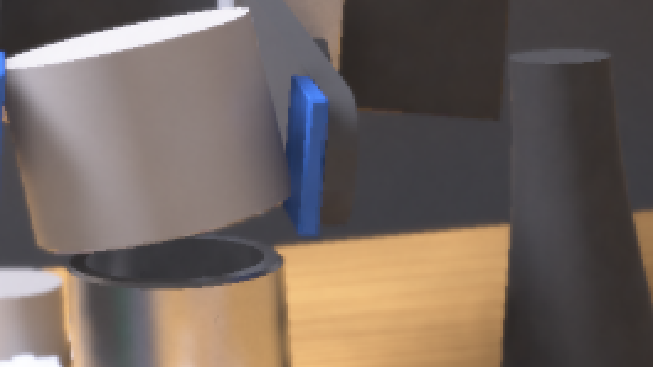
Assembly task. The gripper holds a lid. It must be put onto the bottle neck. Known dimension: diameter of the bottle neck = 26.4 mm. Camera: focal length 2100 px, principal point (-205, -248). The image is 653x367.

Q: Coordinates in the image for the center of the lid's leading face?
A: (165, 217)
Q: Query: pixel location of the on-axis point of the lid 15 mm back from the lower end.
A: (135, 95)
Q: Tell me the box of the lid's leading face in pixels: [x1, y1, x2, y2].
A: [37, 183, 293, 253]
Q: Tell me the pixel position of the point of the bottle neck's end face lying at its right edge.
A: (279, 254)
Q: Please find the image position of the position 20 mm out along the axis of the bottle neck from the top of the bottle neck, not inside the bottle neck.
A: (162, 94)
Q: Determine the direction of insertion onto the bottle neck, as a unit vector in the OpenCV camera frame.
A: [0.07, 1.00, -0.02]
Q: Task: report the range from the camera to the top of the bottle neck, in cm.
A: 26.8 cm
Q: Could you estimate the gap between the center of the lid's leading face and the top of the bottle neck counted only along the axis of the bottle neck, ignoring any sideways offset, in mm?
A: 5.5
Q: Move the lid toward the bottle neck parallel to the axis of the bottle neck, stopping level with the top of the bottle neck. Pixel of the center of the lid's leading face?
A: (168, 262)
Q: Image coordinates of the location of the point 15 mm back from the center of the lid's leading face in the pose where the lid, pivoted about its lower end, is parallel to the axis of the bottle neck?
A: (156, 93)
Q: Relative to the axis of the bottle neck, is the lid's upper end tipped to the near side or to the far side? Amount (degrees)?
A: 2° to the far side
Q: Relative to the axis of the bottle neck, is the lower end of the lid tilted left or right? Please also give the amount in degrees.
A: 10° right
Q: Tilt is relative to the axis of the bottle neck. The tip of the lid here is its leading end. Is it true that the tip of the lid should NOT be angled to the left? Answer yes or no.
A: no
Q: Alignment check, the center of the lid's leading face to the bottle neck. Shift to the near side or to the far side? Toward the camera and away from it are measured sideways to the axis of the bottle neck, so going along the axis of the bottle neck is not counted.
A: Far side
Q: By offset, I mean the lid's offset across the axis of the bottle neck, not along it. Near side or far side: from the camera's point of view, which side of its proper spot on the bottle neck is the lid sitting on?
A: Near side
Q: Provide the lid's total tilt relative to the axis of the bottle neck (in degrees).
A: 10
